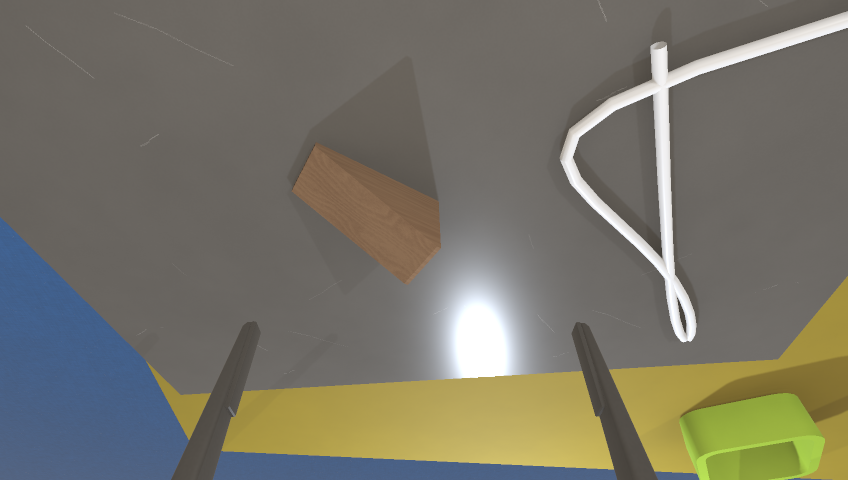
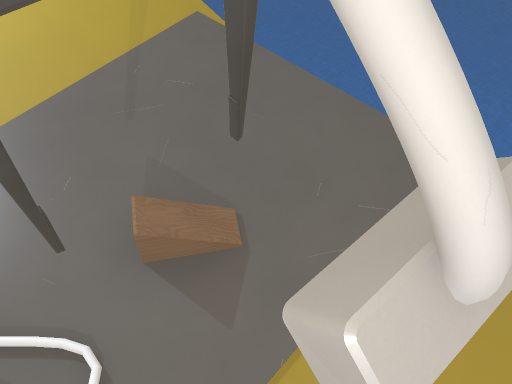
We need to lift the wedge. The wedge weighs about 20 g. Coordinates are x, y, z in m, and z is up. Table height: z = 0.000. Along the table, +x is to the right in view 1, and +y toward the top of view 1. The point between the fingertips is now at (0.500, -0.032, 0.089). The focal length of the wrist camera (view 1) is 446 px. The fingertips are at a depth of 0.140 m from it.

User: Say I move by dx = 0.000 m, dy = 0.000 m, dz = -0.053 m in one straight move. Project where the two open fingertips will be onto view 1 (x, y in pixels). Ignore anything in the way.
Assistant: (293, 216) and (540, 218)

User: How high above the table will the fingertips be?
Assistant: 0.036 m

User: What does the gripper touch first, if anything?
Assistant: Nothing
